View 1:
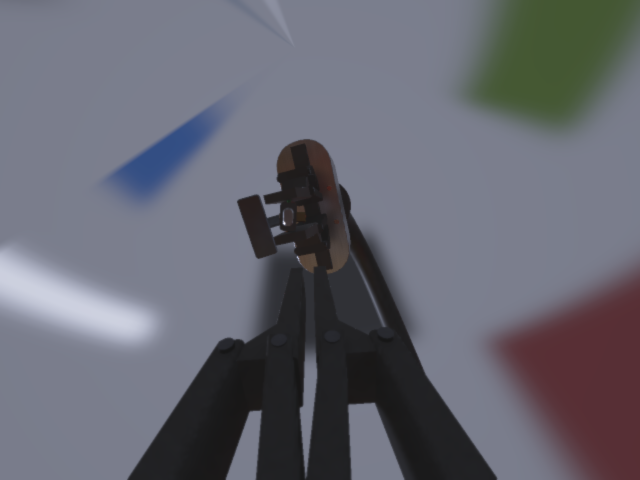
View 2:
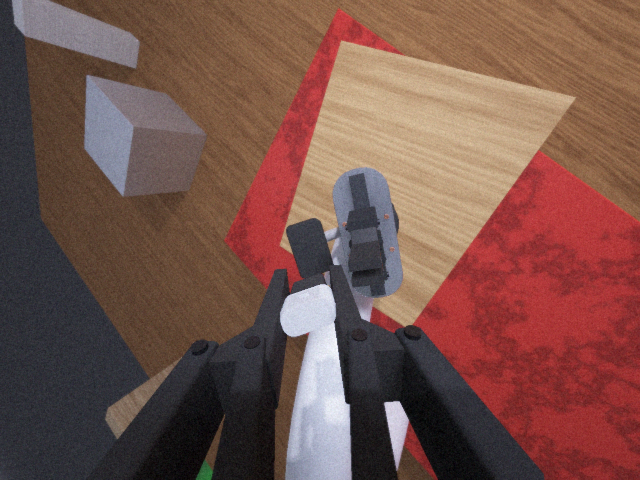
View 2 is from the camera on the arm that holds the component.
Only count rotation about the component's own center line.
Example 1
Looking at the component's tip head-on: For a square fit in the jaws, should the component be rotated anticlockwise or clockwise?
anticlockwise
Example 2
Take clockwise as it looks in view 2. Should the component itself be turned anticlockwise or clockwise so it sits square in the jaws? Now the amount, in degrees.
clockwise, 15.4°
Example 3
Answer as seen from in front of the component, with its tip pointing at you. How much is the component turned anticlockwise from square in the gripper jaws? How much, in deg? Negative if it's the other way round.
-15.4
